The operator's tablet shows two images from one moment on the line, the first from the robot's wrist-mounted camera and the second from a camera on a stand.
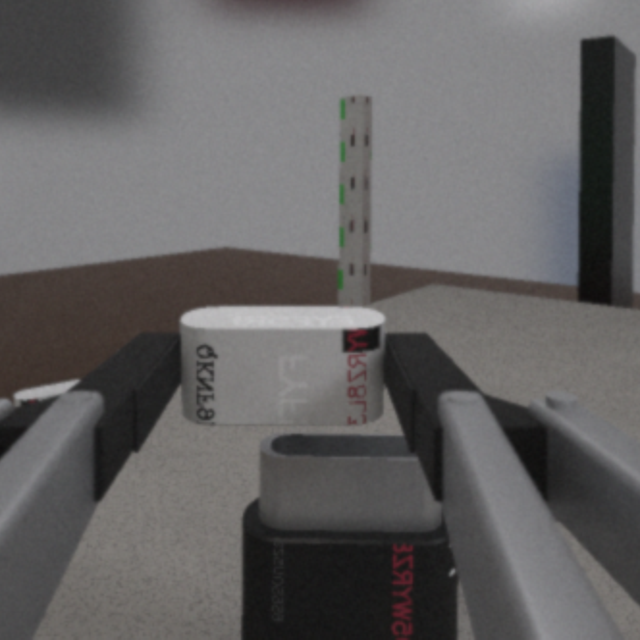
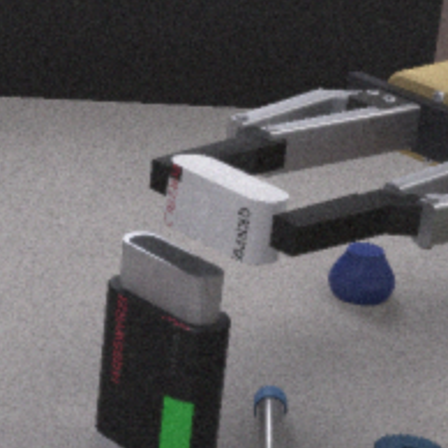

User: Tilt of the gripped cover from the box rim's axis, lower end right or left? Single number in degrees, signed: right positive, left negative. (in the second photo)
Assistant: -3
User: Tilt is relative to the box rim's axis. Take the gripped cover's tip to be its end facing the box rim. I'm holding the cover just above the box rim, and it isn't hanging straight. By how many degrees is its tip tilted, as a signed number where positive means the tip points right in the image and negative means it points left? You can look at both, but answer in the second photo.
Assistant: -3°
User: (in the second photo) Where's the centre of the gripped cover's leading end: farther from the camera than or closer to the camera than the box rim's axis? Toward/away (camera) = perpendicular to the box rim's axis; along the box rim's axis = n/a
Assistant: closer
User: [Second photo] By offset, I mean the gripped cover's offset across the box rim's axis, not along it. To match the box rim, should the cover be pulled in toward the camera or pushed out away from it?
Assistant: Pushed out
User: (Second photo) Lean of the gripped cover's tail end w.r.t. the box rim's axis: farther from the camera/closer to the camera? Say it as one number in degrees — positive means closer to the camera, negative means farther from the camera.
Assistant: -2
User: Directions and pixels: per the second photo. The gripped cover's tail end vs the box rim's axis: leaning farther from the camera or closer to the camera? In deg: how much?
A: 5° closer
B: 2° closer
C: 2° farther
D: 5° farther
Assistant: C
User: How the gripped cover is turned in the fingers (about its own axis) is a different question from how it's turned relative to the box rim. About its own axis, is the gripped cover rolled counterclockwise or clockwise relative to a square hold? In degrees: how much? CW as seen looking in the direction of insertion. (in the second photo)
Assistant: 0°
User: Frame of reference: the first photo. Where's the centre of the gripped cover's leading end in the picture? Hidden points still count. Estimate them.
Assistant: (283, 408)
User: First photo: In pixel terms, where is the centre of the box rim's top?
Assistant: (350, 445)
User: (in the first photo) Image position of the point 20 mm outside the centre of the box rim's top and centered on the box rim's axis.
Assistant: (351, 362)
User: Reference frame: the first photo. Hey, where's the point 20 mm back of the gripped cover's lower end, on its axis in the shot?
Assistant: (283, 325)
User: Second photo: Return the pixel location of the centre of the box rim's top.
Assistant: (173, 254)
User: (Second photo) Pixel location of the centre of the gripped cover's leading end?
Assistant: (219, 239)
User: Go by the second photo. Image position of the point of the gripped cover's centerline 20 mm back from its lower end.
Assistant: (228, 182)
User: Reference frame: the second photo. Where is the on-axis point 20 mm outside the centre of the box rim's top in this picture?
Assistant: (178, 199)
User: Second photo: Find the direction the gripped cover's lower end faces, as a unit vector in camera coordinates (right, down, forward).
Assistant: [-0.10, 0.92, 0.37]
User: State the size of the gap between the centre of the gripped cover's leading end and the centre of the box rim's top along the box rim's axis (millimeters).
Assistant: 10.4 mm
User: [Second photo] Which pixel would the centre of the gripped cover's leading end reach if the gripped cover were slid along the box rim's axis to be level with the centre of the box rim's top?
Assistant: (215, 268)
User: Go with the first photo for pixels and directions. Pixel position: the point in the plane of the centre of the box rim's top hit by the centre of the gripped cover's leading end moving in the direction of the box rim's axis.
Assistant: (282, 453)
